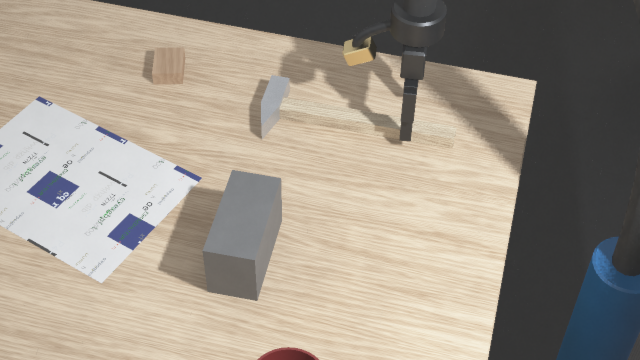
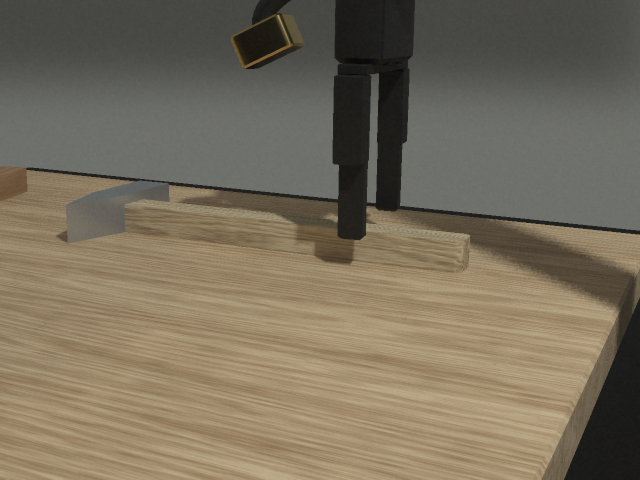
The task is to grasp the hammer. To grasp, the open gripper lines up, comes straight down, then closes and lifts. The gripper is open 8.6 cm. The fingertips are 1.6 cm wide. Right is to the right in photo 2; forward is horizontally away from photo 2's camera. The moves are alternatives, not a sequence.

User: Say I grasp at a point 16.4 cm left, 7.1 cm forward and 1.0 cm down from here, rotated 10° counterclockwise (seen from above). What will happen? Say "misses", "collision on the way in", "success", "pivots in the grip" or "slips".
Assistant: success

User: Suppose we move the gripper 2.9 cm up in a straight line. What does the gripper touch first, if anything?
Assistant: Nothing

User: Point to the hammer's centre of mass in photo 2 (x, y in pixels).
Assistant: [143, 211]
